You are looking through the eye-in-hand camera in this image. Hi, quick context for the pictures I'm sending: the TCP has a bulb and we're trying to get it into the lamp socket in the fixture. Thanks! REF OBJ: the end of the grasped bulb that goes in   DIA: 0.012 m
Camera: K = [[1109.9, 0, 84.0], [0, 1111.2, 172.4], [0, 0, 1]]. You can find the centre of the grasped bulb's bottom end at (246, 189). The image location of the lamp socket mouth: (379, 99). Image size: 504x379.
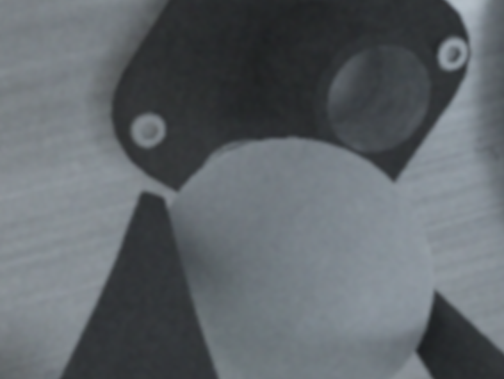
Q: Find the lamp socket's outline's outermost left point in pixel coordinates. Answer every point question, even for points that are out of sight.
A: (327, 102)
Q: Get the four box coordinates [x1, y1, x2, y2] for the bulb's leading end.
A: [195, 139, 297, 237]
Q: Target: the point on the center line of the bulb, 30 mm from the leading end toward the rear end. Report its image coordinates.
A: (295, 291)
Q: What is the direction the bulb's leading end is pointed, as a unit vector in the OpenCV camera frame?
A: [0.00, -0.28, 0.96]
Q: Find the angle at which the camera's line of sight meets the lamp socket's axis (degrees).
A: 30.8°
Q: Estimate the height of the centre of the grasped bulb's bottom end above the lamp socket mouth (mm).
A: 1.3 mm
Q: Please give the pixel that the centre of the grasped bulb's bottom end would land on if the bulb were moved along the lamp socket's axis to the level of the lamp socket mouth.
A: (242, 185)
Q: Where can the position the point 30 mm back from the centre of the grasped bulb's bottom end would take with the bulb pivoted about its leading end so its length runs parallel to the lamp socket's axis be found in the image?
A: (363, 305)
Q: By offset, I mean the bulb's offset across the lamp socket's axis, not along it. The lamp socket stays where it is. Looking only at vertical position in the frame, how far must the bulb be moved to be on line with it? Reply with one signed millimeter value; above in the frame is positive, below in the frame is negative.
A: +9.1 mm
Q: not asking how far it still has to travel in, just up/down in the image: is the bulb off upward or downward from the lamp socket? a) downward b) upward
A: a
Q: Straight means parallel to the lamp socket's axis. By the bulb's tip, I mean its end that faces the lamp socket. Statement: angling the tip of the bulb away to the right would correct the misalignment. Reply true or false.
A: false
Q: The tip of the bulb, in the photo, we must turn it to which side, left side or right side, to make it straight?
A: left
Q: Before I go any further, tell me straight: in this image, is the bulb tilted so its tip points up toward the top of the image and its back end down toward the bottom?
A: No
